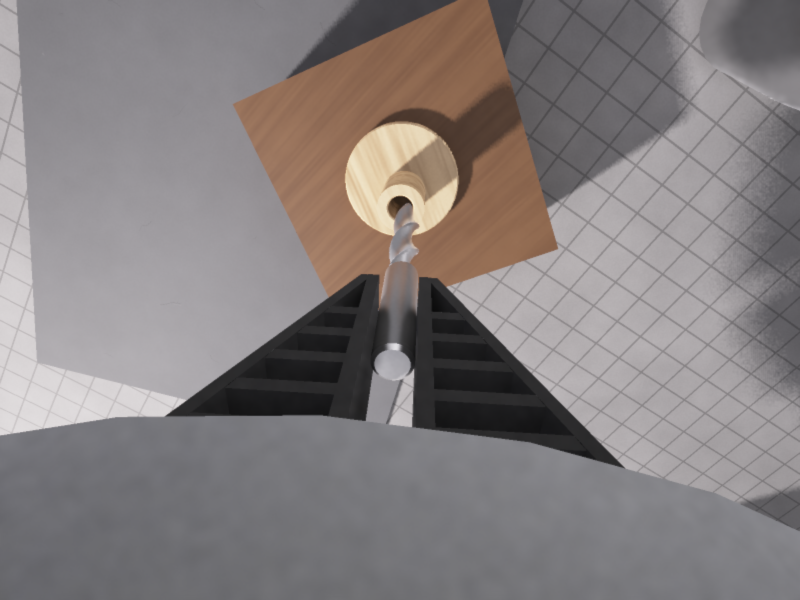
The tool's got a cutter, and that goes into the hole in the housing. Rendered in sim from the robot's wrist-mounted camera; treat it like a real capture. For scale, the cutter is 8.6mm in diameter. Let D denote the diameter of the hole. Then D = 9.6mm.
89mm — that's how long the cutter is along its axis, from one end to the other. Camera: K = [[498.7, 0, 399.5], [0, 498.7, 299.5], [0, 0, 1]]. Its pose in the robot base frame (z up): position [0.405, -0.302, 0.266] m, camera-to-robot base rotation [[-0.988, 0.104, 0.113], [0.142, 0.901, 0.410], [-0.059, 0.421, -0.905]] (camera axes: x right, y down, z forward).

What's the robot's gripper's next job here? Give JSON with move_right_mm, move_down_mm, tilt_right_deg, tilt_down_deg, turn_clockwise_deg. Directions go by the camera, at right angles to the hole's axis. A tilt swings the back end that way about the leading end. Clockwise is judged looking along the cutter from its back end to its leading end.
{"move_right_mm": -3.2, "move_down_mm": 0.9, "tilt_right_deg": -1, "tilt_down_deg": -3, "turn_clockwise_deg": 0}

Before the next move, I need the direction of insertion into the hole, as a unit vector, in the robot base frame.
[0.00, 0.00, -1.00]

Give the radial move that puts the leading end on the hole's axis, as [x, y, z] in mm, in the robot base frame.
[3.3, 0.4, 0.0]

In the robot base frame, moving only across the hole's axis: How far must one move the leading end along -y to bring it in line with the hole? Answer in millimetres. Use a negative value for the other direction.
-0.4

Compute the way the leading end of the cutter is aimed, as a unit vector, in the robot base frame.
[0.00, -0.06, -1.00]
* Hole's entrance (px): [400, 208]
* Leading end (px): [407, 214]
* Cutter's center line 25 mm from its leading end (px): [405, 241]
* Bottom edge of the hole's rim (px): [400, 221]
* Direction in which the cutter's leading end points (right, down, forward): [0.05, -0.47, 0.88]

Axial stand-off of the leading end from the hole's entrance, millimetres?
Hard to tell from nearly end-on: probably 0 to 18 mm. A look from the side would help.
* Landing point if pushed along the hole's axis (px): [409, 206]
